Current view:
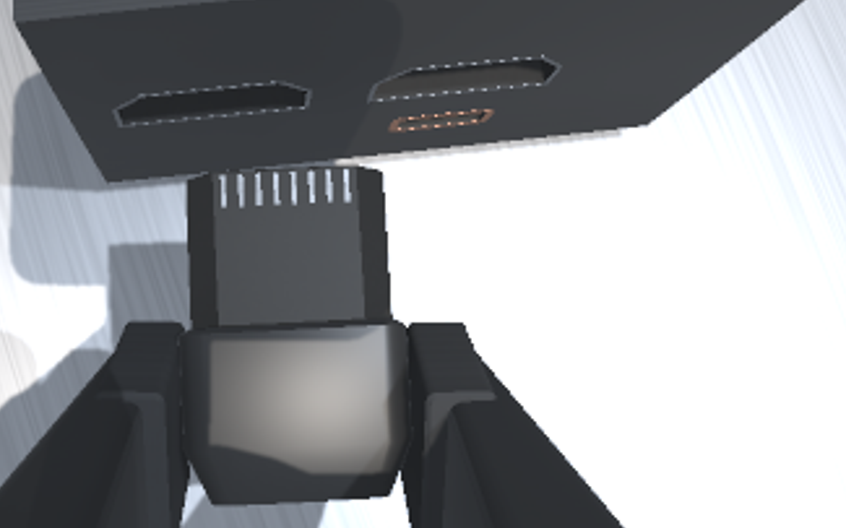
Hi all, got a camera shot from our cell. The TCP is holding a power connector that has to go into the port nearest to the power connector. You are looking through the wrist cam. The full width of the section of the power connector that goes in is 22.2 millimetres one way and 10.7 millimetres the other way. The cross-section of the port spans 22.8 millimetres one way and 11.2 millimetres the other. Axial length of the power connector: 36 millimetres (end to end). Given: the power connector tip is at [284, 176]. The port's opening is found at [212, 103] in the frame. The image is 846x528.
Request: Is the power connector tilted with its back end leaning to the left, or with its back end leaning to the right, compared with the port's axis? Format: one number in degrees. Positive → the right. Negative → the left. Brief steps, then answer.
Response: Tip at [284, 176]
30 mm back along its center line: [298, 443]
If it were straight, that would be at [315, 442]
The difference has a component of 17.2 px to the left
At about 9.13 px/mm, that's 17.2 / 9.13 = 1.9 mm
Its back end leans asin(1.9 / 30) = 4° that way, so its tip points to the right
So: -4
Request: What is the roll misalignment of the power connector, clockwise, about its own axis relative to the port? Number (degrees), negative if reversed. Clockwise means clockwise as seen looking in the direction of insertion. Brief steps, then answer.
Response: Across its tip, its midline runs from [186, 181] to [382, 171]
Matched to the port, that would run from [186, 180] to [381, 172]
So it's rolled about 2° anticlockwise
So: -2
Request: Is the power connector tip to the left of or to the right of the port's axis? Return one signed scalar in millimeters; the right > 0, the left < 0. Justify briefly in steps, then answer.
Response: Tip at [284, 176], port at [212, 103]
Gap along the axis ≈ 11.0 mm
Pushed straight in, it lands at [273, 84]
Its miss has a component of 63.1 px to the right
Scale that way ≈ 8.49 px/mm
Offset = 63.1 / 8.49 = 7.4 mm
So: +7.4
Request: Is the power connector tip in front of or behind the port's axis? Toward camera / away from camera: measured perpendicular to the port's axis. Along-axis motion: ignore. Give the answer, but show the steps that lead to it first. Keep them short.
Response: Tip at [284, 176], port at [212, 103]
Gap along the axis ≈ 11.0 mm
Pushed straight in, it lands at [273, 84]
Its miss has a component of 12.4 px toward the viewer
Scale that way ≈ 2.41 px/mm
Offset = 12.4 / 2.41 = 5.1 mm
So: in front
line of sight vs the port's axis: 74 degrees
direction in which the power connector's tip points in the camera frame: [-0.05, -0.97, 0.23]
